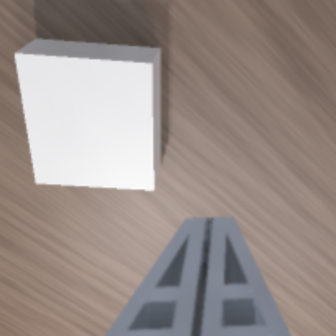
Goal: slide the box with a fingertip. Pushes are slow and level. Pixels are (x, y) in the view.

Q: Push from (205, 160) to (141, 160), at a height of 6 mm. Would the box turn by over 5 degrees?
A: Yes.

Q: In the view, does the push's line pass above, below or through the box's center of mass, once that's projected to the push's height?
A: Below it

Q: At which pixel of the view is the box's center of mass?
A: (96, 116)
